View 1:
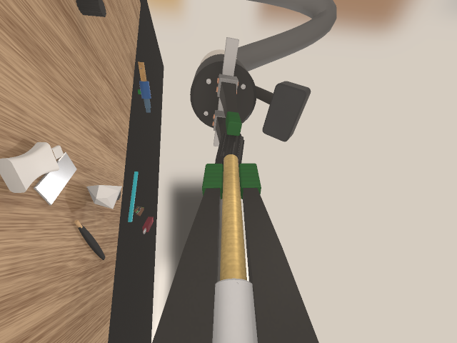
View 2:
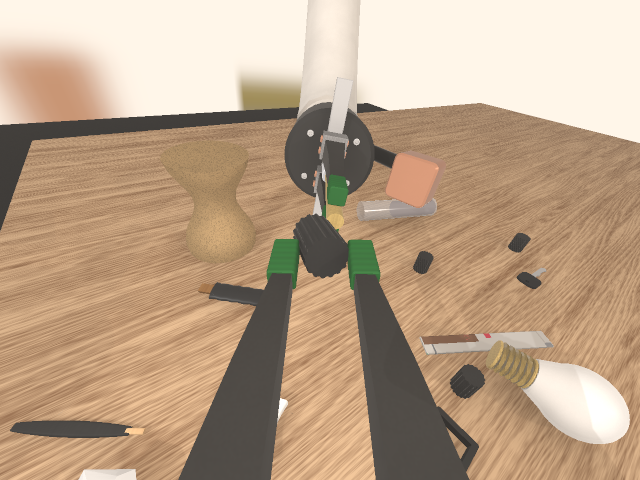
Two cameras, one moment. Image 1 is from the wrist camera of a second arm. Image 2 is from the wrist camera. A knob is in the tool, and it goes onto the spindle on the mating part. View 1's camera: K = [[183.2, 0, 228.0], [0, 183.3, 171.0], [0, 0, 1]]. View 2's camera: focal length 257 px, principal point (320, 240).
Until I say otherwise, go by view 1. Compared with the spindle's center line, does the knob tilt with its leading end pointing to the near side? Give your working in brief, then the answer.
Leading end at (227, 164)
20 mm back along its center line: (232, 142)
If it were straight, that would be at (227, 148)
The difference has a component of 6.0 px to the near side
At about 1.21 px/mm, that's 6.0 / 1.21 = 5.0 mm
Its rear end leans asin(5.0 / 20) = 14° that way, so its leading end points to the far side
=> no
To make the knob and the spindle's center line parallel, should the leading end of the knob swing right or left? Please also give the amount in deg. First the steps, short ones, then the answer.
Leading end at (227, 164)
20 mm back along its center line: (232, 142)
If it were straight, that would be at (227, 148)
The difference has a component of 4.1 px right
At about 1.39 px/mm, that's 4.1 / 1.39 = 2.9 mm
Its rear end leans asin(2.9 / 20) = 8° that way, so its leading end points left
=> 8° right
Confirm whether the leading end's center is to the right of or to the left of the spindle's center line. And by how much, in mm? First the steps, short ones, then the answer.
Leading end at (227, 164), spindle at (230, 160)
Gap along the axis ≈ 9.7 mm
Pushed straight on, it lands at (227, 174)
Its miss has a component of 3.1 px left
Scale that way ≈ 1.71 px/mm
Offset = 3.1 / 1.71 = 1.8 mm
=> 1.8 mm left
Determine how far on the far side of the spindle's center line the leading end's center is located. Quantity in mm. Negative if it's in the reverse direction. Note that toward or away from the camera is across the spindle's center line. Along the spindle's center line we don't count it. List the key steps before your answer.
View 1: leading end at (227, 164), spindle at (230, 160)
View 2: leading end at (312, 232), spindle at (335, 221)
Let g be the gap along the axis, d the offset away from view 1's camera, and s the offset to the right in view 1
s ≈ -1.8 mm
In view 1 it looks -2.6 mm out along the axis: 0.58 g - 0.82 d - 0.01 s = -2.6
In view 2 it looks -10.1 mm across the axis (right is positive): -0.96 d + 0.28 s = -10.1
Solving: g = 9.6 mm, d = 10.0 mm
=> 10.0
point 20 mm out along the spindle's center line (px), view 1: (230, 142)
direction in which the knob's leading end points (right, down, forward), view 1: [-0.14, 0.79, -0.59]
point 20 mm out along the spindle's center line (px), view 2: (337, 245)
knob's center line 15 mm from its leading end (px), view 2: (321, 248)
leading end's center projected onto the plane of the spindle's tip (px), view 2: (313, 221)
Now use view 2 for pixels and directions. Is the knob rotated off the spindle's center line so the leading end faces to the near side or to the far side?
far side
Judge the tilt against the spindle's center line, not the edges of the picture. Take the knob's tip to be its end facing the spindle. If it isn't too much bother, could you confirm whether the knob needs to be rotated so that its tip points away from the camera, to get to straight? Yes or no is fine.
No
